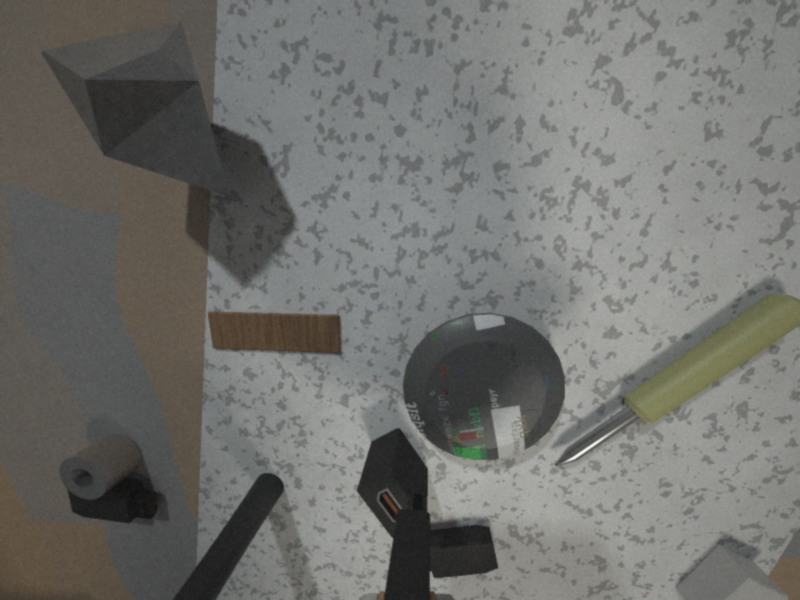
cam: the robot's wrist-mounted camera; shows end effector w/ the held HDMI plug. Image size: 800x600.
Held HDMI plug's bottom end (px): (415, 513)
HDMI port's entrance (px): (391, 507)
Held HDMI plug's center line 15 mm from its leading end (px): (411, 556)
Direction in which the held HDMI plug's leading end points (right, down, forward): [0.09, -0.09, 0.99]
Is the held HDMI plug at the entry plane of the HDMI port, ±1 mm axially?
No
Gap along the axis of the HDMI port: 11.2 mm
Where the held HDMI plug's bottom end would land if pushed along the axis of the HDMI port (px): (416, 485)
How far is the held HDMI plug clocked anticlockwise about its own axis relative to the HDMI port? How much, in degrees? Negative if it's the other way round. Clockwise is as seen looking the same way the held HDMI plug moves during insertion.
-33
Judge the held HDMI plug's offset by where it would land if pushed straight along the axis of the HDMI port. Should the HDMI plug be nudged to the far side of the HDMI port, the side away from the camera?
Yes
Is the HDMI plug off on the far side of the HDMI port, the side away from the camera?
No
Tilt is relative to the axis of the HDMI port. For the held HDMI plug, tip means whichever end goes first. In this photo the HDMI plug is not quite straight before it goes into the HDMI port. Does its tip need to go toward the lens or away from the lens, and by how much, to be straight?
Toward the lens, 8°
